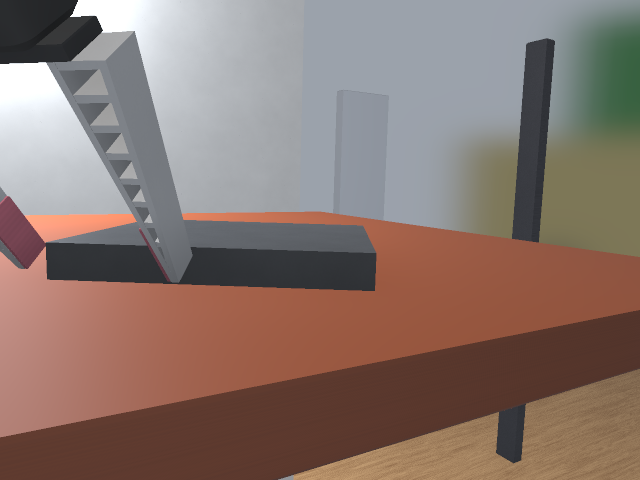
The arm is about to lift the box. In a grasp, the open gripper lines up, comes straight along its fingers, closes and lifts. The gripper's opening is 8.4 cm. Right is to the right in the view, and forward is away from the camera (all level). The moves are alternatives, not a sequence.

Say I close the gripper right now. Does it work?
No.

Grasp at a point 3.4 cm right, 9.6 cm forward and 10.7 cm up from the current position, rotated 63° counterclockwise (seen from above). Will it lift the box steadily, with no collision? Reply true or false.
false

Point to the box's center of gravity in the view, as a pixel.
(237, 246)
